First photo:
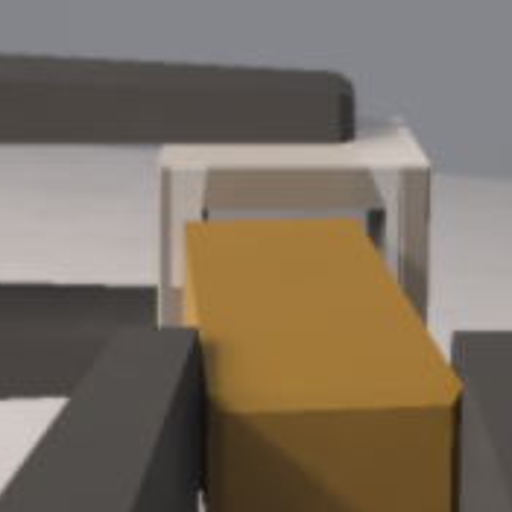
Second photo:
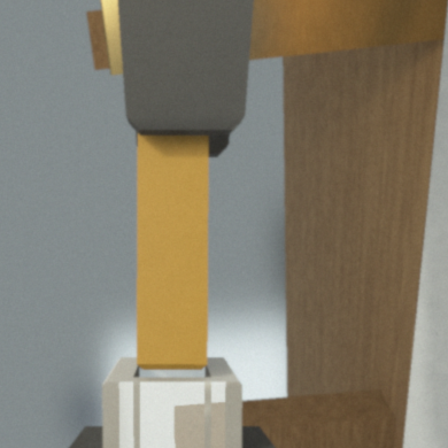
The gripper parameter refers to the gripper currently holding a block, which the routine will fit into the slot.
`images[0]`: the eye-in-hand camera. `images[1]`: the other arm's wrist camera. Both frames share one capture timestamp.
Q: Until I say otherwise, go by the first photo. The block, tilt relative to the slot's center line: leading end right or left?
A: left

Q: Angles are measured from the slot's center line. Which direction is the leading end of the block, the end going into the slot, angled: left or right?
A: left

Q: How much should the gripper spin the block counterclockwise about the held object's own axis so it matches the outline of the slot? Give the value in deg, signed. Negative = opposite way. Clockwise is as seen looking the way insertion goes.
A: 0

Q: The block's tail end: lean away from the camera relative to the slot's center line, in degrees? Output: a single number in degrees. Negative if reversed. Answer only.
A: 1

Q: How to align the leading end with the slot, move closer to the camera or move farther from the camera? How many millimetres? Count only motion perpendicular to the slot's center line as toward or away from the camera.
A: 0.3 mm farther

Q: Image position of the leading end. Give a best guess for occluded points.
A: (269, 271)

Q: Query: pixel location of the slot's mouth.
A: (293, 269)

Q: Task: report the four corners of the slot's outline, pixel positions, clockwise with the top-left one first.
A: (201, 209), (386, 209), (384, 329), (201, 330)

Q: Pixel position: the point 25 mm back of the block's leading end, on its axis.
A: (296, 352)

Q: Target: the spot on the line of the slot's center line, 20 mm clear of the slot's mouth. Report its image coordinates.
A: (301, 330)

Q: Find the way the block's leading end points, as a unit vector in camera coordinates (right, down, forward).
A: [-0.12, -0.11, 0.99]

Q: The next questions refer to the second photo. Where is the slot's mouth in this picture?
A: (172, 368)

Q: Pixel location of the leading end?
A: (172, 366)

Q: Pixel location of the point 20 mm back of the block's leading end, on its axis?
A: (172, 251)

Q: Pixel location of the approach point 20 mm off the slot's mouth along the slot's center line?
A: (172, 255)

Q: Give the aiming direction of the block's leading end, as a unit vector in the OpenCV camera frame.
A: [0.00, 1.00, 0.00]

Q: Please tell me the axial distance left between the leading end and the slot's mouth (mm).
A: 0.8

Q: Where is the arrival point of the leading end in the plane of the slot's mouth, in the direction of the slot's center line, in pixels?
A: (172, 370)

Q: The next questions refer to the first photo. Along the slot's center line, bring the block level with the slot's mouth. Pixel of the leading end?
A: (268, 269)

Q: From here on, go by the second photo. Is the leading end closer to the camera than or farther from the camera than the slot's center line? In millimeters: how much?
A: 2.5 mm closer

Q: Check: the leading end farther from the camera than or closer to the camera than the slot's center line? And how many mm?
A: 2.5 mm closer

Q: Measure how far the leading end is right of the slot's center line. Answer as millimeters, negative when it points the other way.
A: 0.0
